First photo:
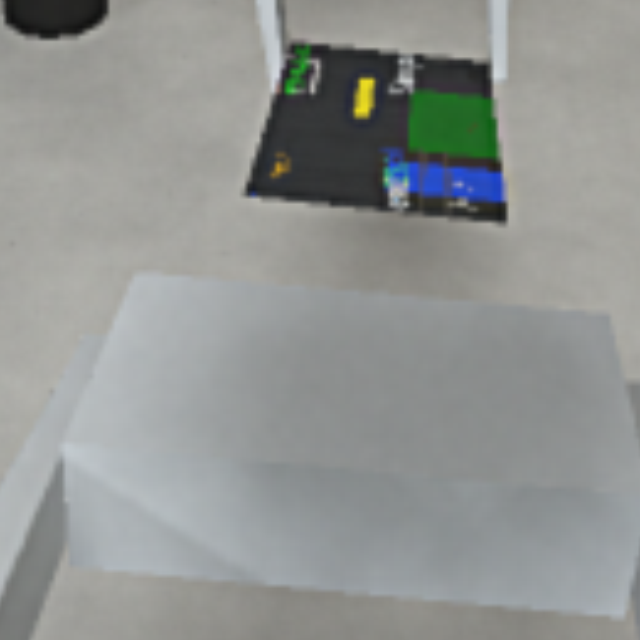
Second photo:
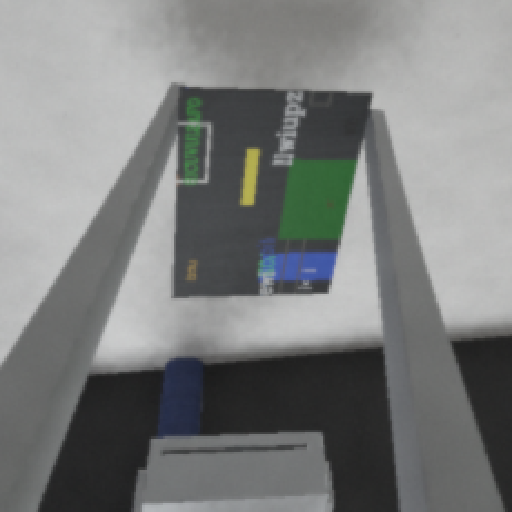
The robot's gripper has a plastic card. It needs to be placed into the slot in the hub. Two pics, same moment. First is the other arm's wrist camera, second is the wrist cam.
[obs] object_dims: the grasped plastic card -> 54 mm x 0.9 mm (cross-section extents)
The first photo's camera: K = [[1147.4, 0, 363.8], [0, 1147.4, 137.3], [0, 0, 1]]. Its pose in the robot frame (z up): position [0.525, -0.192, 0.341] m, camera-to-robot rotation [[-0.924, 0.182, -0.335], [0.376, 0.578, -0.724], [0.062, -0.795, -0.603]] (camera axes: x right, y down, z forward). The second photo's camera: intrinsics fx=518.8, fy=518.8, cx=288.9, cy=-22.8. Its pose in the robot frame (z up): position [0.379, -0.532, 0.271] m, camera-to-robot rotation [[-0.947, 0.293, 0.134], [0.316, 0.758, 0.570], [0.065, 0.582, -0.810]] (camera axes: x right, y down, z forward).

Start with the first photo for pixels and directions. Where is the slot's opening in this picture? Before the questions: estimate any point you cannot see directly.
[358, 371]
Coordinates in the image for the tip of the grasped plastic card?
[375, 208]
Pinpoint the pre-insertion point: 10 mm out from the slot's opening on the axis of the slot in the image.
[361, 330]
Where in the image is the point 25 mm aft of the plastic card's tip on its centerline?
[380, 153]
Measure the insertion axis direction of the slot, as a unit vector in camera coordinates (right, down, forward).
[-0.05, 0.44, -0.90]
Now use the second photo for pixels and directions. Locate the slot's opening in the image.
[235, 449]
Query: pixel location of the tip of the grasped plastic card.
[252, 295]
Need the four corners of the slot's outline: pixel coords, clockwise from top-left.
[165, 449], [303, 444], [304, 448], [164, 454]
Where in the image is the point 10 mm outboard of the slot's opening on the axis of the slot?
[237, 434]
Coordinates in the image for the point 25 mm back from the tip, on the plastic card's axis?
[258, 244]
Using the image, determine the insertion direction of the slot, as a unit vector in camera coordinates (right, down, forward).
[-0.12, 0.91, 0.40]
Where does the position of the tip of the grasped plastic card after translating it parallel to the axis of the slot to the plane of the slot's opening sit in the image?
[237, 410]
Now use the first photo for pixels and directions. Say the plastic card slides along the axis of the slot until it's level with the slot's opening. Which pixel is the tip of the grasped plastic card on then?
[355, 438]
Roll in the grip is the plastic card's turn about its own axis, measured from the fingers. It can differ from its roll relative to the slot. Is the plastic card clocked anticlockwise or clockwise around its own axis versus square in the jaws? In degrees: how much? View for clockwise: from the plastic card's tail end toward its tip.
10 degrees anticlockwise
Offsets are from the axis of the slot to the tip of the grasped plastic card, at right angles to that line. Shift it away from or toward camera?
Toward
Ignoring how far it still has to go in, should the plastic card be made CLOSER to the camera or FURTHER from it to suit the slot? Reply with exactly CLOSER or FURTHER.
CLOSER
